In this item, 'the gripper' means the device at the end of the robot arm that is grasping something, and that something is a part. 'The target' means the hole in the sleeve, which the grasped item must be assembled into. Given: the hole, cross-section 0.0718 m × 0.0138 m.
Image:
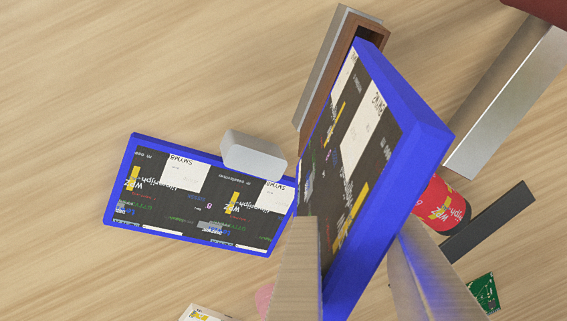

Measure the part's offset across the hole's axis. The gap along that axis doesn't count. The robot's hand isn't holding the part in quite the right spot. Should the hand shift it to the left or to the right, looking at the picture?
It should shift it to the right.

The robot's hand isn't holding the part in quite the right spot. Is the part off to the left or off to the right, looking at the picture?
It's off to the left.

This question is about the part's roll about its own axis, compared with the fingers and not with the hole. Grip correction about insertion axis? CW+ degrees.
-25°

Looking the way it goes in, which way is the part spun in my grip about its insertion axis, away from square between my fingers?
Clockwise

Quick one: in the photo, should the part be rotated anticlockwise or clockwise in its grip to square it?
It should be rotated anticlockwise in its grip.

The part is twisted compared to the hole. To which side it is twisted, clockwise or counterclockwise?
Clockwise

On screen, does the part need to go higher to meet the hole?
No

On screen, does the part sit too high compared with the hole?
Yes

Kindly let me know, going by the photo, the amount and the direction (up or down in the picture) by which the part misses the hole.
Up, 2 mm
